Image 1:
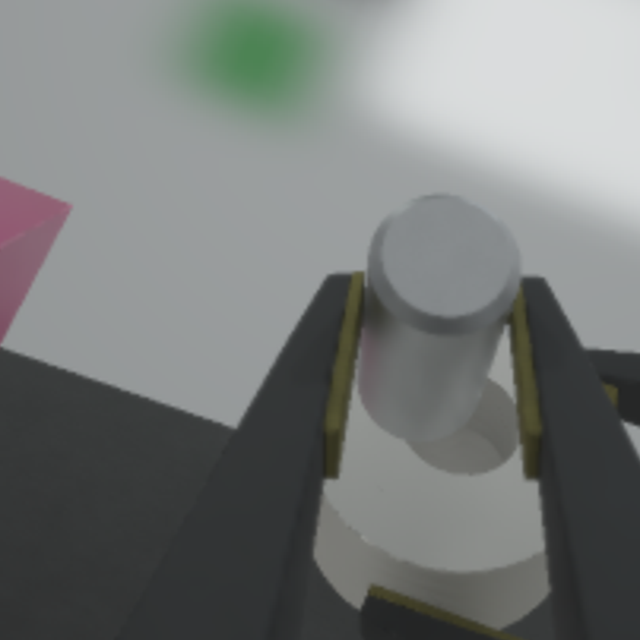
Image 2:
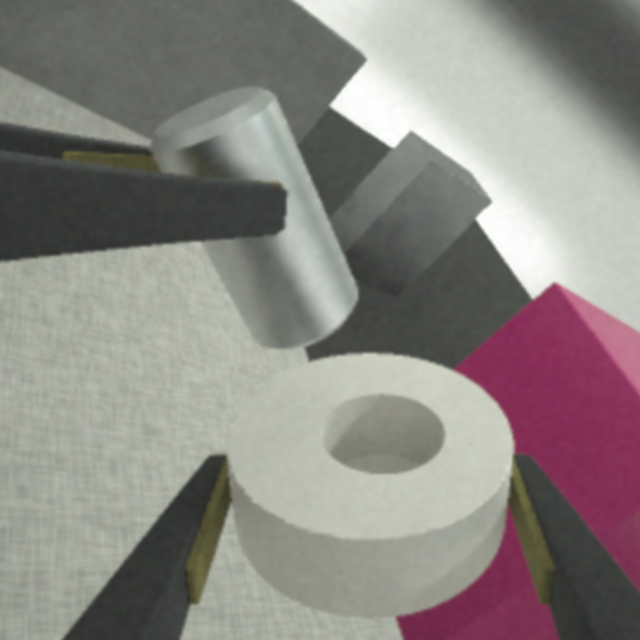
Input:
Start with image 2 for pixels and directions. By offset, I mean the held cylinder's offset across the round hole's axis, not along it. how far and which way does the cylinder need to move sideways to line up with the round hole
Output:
15.5 mm right
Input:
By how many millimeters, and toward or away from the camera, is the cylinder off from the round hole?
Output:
7.2 mm away from the camera.
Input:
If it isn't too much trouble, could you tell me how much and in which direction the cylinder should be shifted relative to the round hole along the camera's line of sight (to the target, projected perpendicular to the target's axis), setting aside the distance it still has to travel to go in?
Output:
7.2 mm toward the camera
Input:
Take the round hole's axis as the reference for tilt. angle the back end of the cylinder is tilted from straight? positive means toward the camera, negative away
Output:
+5°
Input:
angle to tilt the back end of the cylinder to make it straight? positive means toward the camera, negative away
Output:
-5°
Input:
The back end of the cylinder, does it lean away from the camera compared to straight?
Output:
No
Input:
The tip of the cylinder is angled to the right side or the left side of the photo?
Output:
It is angled to the right side.
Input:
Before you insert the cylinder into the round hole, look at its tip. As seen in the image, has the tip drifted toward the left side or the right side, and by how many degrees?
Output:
The right side, 20 degrees
